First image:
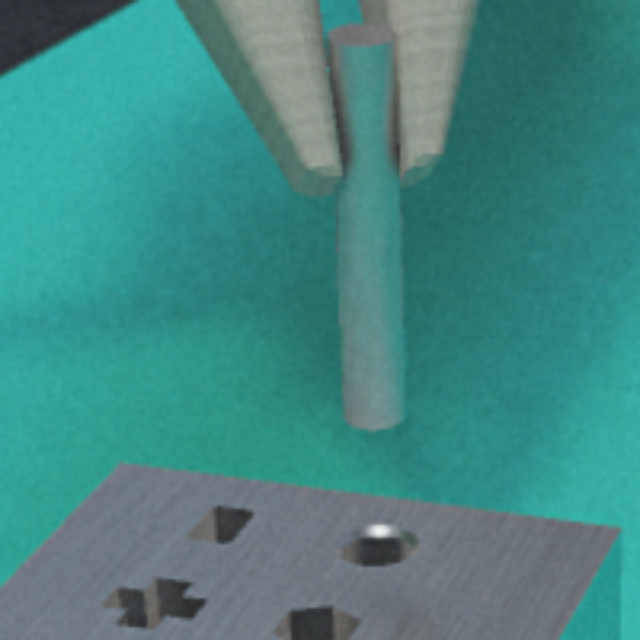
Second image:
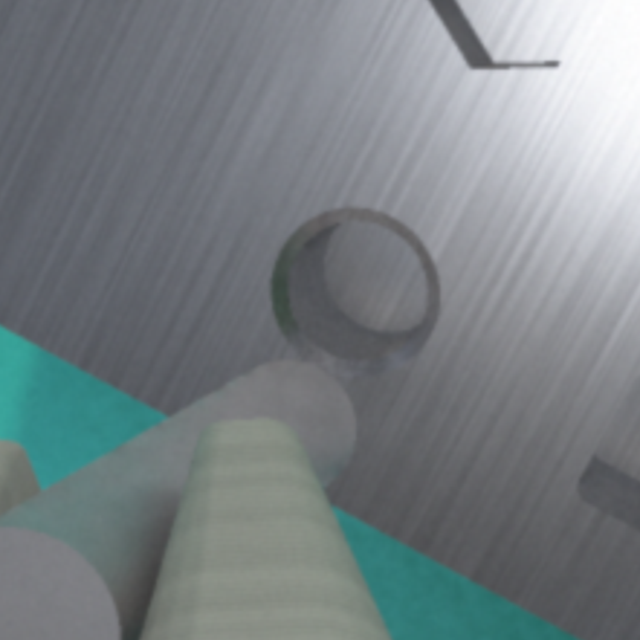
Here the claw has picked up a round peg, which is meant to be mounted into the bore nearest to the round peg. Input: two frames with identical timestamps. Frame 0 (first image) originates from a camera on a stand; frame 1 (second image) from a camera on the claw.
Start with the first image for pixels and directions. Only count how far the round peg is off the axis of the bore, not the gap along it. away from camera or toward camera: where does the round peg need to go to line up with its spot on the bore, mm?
toward camera, 4.2 mm
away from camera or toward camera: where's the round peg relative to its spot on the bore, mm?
away from camera, 4.2 mm
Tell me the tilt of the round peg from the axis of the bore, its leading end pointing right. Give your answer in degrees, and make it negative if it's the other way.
-1
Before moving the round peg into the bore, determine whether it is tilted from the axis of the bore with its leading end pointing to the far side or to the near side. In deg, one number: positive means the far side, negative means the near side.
+2
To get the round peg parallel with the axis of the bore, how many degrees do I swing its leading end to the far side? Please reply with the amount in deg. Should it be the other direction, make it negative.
-2
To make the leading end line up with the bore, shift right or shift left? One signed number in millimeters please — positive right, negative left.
-0.4
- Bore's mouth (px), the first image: (376, 545)
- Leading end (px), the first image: (375, 415)
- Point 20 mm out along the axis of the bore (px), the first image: (367, 342)
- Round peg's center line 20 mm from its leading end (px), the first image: (367, 204)
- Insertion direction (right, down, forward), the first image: [0.02, 0.82, 0.57]
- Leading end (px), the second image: (289, 427)
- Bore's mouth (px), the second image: (355, 293)
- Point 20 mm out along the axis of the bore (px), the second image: (262, 365)
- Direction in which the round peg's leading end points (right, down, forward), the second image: [0.08, -0.18, 0.98]
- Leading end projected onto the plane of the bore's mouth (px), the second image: (337, 381)
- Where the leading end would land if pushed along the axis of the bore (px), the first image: (380, 524)
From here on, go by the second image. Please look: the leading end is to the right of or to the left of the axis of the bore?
Left
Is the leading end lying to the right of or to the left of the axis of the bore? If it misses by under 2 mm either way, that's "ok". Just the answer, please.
ok
